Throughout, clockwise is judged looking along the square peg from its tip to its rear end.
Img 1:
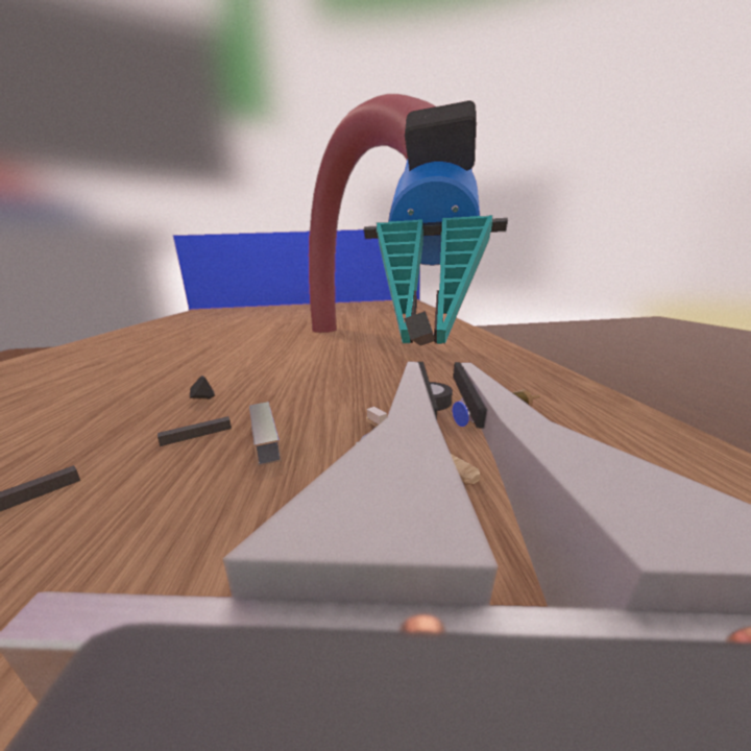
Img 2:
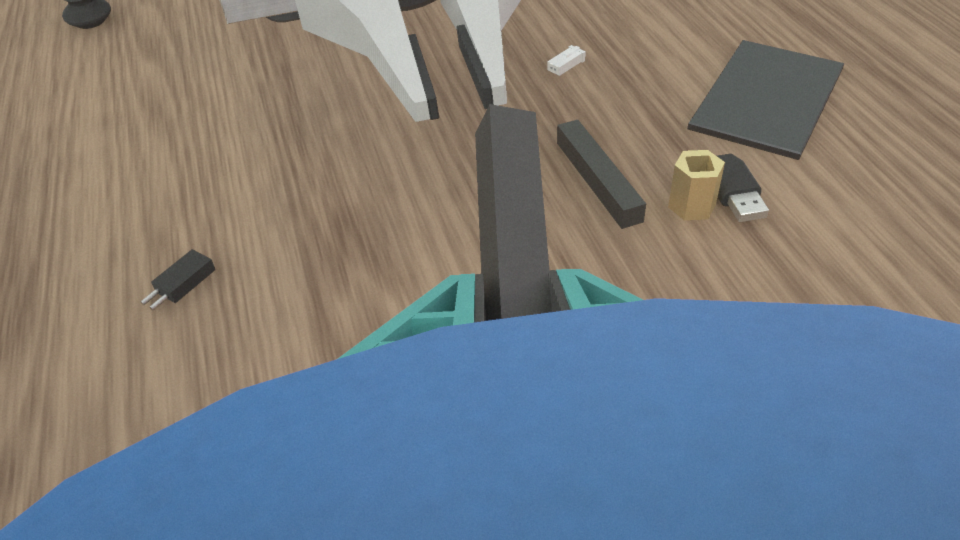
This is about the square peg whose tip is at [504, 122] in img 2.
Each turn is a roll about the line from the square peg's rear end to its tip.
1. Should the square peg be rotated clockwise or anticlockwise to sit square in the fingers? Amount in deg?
Clockwise, 19.4°
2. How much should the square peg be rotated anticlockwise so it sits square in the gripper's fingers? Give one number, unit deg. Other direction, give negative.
-19.4
